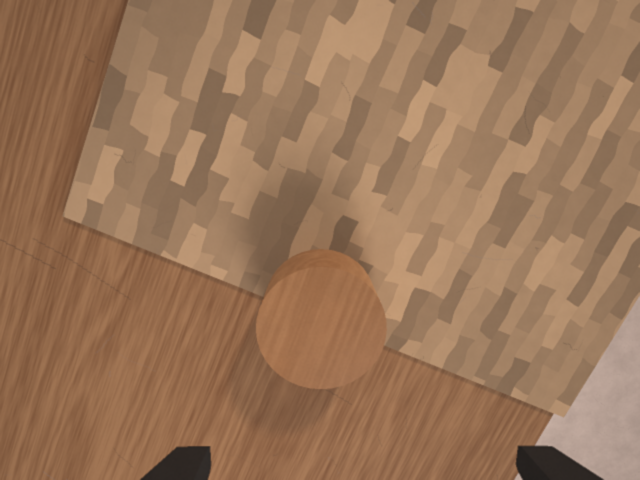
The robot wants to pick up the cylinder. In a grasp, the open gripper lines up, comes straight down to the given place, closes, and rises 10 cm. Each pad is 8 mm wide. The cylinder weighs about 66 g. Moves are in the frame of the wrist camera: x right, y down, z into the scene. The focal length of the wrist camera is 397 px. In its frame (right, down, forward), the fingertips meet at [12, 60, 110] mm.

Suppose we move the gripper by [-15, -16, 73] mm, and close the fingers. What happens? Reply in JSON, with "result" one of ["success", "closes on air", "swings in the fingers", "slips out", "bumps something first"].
{"result": "closes on air"}

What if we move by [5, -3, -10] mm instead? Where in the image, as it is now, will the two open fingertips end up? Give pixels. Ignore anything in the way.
[219, 464] and [555, 463]
